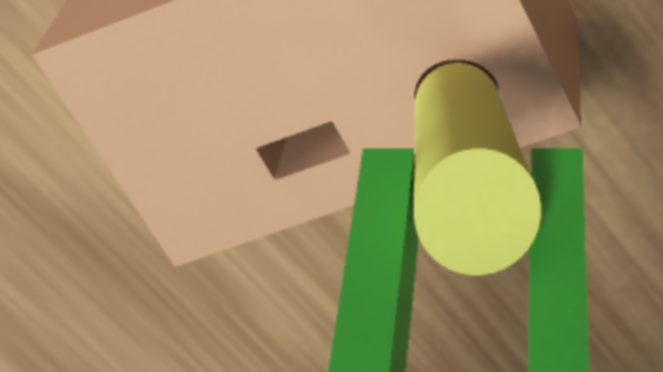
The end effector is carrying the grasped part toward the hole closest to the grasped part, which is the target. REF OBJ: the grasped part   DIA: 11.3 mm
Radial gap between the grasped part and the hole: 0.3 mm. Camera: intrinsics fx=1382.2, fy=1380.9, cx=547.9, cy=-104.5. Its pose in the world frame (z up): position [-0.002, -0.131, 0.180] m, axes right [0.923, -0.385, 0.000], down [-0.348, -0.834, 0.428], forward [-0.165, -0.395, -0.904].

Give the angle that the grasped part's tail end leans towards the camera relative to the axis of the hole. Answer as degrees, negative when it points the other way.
26

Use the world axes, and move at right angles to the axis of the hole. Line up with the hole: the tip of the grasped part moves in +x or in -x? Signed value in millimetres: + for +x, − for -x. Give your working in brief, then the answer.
Move right ≈ -0.1 mm, along [0.87, -0.49, 0.00]
Move away from the camera ≈ 2.2 mm, along [-0.49, -0.87, 0.00]
x: -0.1 × 0.87 + 2.2 × -0.49 = -1.2 mm
So: -1.2

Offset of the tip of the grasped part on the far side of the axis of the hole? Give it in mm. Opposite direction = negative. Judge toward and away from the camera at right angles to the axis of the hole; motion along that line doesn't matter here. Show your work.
Leading end at (457,104), hole at (457,96)
Gap along the axis ≈ 5.4 mm
Pushed straight in, it lands at (459,82)
Its miss has a component of 13.4 px towards the camera
Scale that way ≈ 6.13 px/mm
Offset = 13.4 / 6.13 = 2.2 mm
So: -2.2

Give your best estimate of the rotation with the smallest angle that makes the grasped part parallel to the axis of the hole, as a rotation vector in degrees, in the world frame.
[21, -15, 0]

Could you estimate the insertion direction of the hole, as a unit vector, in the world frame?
[0.00, 0.00, -1.00]

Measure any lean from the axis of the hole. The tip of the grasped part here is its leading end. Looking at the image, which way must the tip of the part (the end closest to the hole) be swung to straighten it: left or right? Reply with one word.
right

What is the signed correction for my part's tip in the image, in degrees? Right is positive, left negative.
3°

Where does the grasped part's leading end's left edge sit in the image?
(415,101)

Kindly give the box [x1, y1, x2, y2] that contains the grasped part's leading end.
[415, 62, 499, 146]

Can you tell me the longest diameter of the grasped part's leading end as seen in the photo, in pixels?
85 px

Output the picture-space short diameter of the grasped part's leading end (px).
83 px

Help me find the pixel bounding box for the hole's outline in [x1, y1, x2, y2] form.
[414, 59, 500, 131]

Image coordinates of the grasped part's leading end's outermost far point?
(453,146)

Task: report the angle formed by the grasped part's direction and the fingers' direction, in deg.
35°
